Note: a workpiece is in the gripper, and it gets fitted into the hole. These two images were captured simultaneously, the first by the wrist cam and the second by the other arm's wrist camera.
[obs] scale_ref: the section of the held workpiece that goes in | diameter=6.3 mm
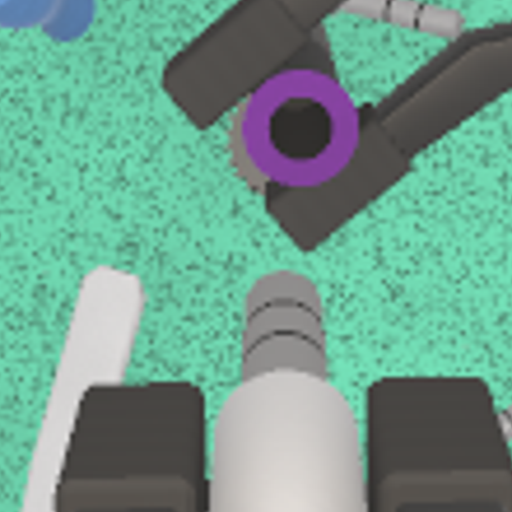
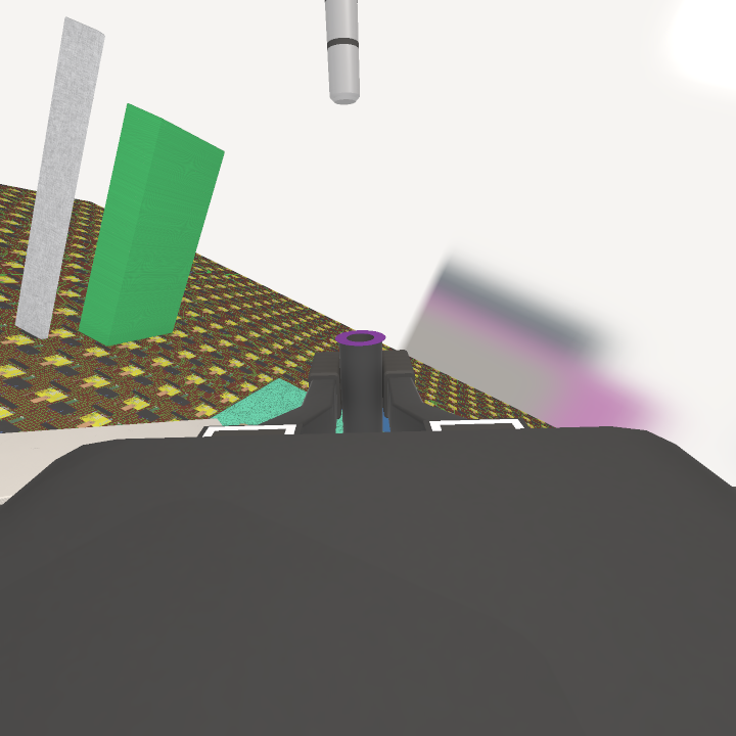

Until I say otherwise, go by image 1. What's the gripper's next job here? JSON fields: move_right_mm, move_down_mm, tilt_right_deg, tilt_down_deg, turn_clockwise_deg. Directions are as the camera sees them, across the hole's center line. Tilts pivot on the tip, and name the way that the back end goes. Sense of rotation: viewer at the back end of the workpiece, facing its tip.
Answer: {"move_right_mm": 2.8, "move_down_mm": -4.7, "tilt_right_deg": 1, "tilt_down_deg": -1, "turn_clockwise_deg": 0}
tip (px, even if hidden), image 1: (283, 304)
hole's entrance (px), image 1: (300, 128)
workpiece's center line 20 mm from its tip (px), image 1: (285, 387)
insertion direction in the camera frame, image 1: [-0.02, -0.36, 0.93]
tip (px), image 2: (345, 102)
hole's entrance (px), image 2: (360, 337)
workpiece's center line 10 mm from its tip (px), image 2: (342, 44)
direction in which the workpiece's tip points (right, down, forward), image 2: [0.03, 0.93, 0.35]
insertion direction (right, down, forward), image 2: [0.03, 0.93, 0.37]
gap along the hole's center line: 50.1 mm
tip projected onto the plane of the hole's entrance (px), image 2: (352, 331)
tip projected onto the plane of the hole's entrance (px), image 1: (274, 173)
